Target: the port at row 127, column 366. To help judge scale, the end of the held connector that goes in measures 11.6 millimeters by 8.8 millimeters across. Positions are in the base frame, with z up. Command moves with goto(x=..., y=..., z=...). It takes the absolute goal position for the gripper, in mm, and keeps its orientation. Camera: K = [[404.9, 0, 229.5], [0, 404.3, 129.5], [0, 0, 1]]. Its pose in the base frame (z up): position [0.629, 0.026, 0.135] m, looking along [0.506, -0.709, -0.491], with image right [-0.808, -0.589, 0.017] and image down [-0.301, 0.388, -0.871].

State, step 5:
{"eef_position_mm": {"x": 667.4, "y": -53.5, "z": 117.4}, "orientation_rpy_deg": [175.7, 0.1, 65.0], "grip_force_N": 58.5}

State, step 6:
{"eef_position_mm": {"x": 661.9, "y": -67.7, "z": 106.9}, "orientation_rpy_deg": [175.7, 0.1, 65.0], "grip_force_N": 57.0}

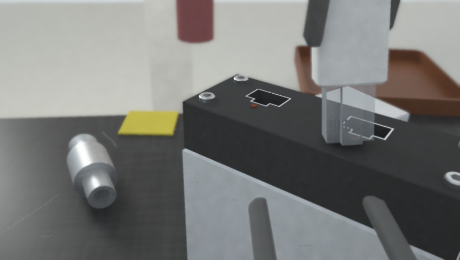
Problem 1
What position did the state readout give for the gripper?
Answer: {"x": 661.9, "y": -67.7, "z": 106.9}
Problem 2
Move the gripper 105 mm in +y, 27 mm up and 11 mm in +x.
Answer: goto(x=672.9, y=37.3, z=133.9)
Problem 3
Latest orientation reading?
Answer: [175.7, 0.1, 65.0]
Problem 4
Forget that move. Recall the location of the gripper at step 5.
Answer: {"x": 667.4, "y": -53.5, "z": 117.4}
